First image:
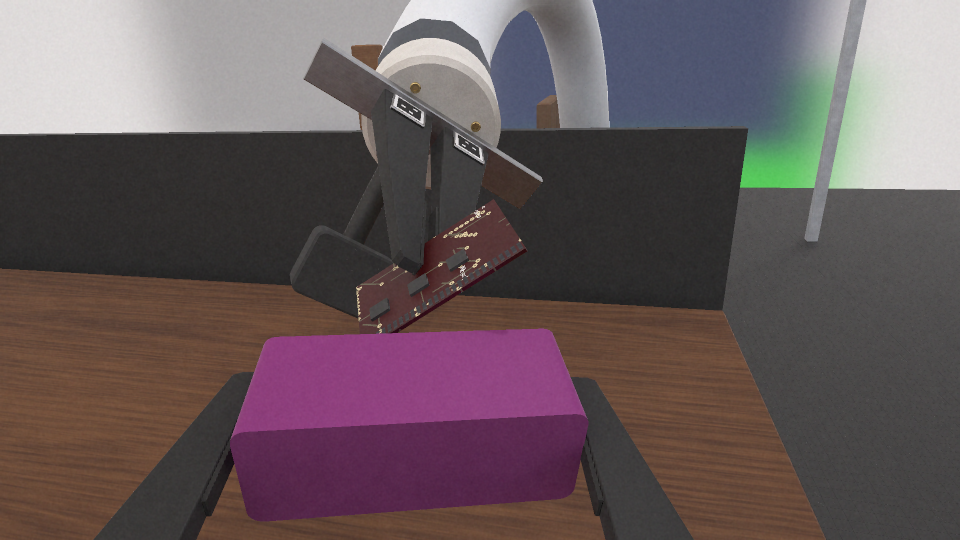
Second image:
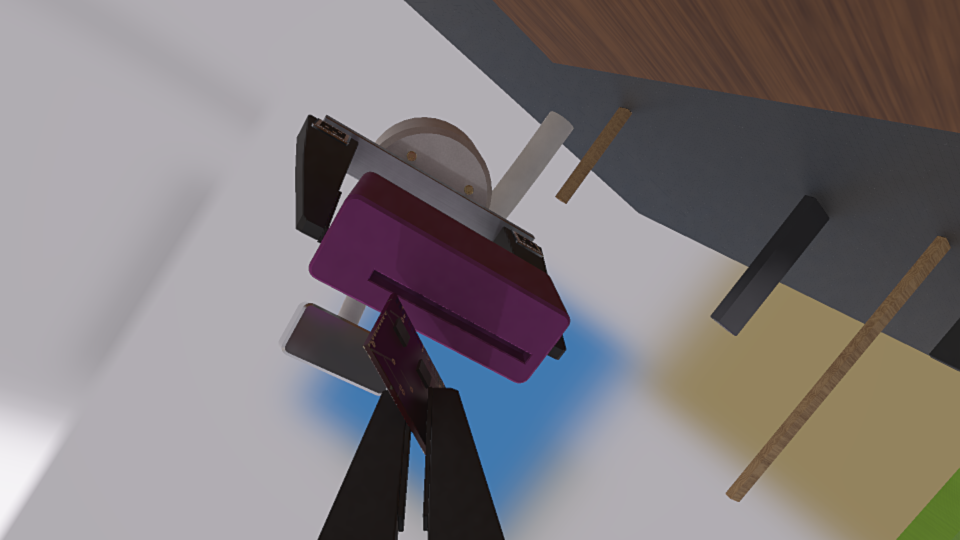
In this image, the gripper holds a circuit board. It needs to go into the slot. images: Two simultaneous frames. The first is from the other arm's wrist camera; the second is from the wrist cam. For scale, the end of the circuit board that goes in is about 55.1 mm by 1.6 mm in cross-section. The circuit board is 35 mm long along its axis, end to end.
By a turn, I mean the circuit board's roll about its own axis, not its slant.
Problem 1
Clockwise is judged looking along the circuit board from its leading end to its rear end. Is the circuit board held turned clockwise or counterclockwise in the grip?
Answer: Clockwise
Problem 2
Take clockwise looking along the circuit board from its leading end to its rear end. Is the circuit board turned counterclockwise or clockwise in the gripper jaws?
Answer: Clockwise
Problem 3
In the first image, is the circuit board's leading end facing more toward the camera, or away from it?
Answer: Toward
